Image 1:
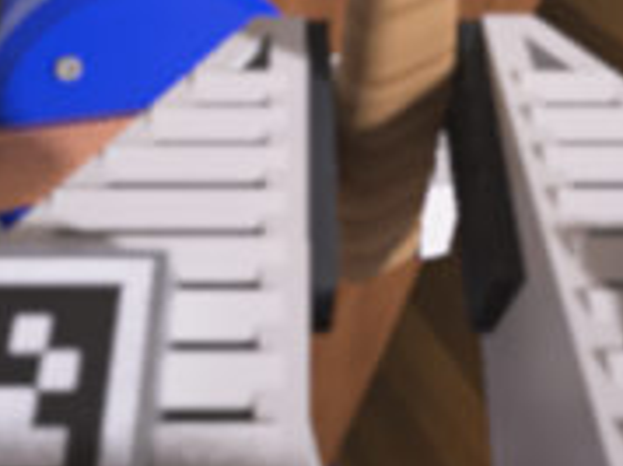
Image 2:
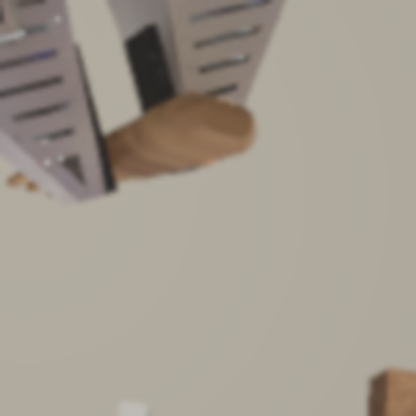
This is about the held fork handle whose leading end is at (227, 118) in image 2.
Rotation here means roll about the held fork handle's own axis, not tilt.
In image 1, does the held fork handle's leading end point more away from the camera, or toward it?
away
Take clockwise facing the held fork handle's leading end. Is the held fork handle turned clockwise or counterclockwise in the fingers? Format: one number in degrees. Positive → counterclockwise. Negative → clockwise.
-29
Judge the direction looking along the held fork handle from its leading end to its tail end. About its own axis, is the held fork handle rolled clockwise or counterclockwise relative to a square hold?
clockwise
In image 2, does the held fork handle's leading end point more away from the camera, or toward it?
toward
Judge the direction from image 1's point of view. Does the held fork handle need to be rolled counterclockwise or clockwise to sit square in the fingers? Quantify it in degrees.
29° clockwise
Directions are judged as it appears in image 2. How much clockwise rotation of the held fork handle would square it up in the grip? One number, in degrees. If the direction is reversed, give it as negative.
-29
